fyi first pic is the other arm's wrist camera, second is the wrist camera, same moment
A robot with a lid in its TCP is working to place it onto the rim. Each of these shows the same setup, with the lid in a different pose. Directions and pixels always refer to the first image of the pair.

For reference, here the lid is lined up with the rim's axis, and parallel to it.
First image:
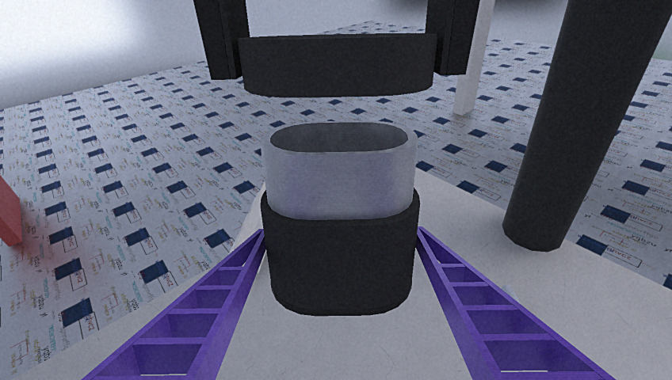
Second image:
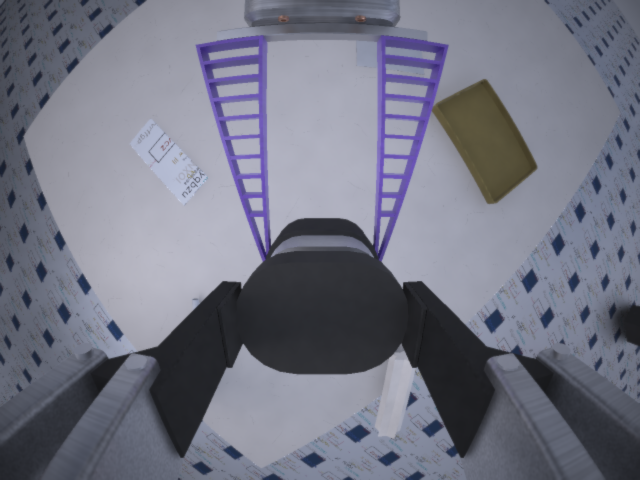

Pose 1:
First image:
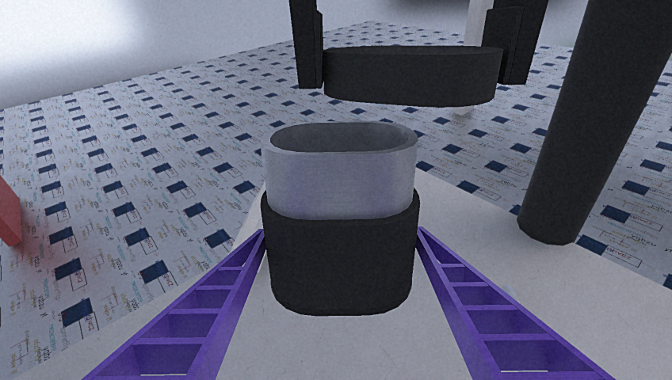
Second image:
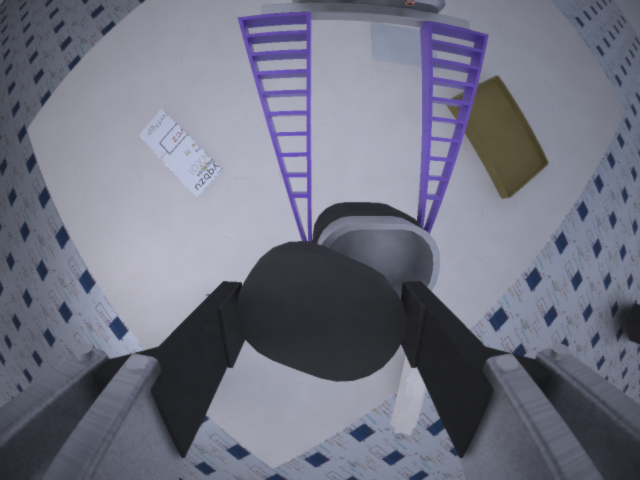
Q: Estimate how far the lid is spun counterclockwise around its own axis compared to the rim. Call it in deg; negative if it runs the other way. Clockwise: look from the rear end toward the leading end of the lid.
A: -25
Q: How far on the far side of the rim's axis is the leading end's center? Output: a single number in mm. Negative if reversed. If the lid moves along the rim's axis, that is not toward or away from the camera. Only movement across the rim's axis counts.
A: 11.9
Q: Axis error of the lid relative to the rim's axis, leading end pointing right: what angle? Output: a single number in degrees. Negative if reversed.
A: 0
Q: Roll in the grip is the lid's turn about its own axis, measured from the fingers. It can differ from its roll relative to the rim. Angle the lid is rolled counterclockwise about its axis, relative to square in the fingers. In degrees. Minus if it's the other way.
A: -25
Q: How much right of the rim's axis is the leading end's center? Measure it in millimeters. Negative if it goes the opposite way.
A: 21.1

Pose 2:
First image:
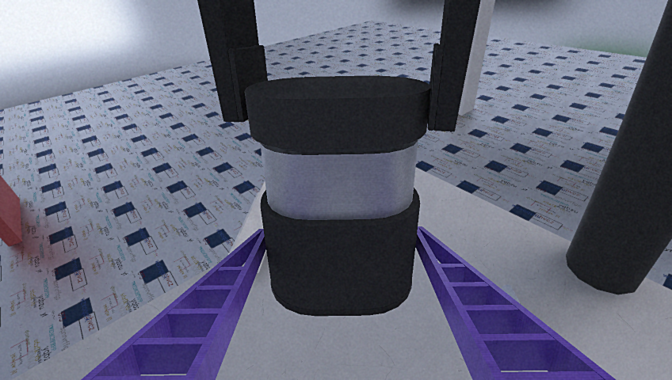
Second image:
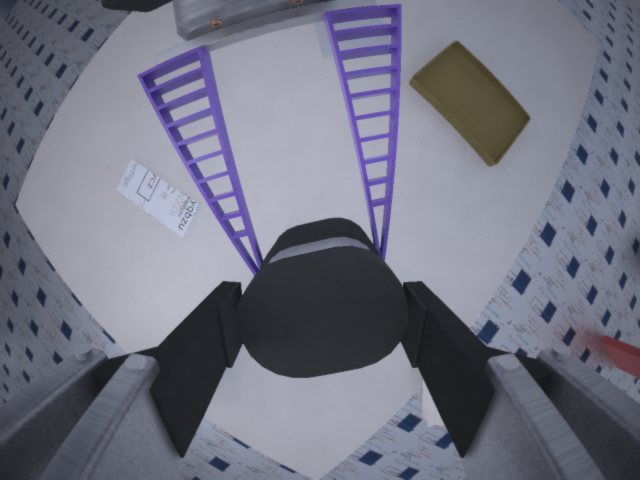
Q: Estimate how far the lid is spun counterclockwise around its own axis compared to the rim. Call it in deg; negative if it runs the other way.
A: 0
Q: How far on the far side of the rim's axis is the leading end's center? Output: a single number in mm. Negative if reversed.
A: 0.4
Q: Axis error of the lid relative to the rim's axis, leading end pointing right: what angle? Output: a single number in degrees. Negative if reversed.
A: 0
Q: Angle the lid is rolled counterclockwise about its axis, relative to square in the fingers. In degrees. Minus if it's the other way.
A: 13
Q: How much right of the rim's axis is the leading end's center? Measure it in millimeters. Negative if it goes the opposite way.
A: -0.2

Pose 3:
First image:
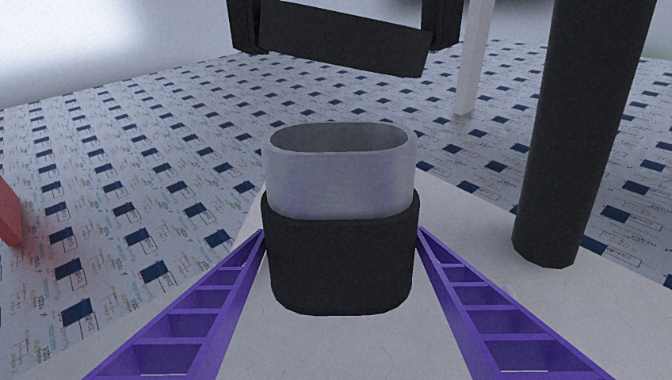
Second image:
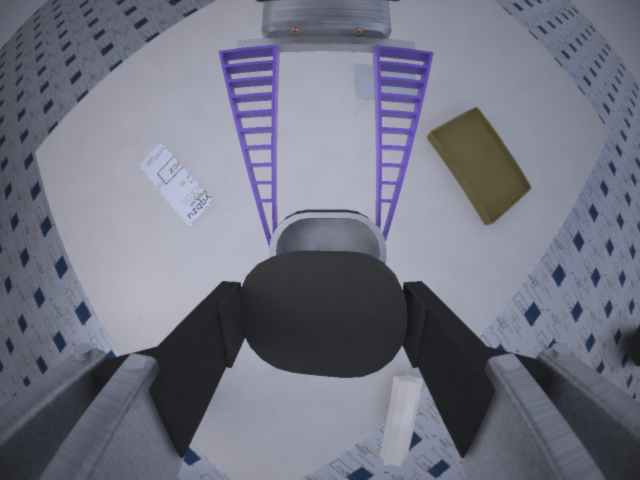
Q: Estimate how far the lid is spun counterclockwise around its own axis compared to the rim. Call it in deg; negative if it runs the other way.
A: 0
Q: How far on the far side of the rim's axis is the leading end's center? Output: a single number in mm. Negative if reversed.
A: 16.3
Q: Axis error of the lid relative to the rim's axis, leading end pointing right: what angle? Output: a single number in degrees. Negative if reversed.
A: -11
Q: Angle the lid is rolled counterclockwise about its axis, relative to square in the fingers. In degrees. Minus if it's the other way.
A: 0
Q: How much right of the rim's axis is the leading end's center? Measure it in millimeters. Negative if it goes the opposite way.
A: 1.0
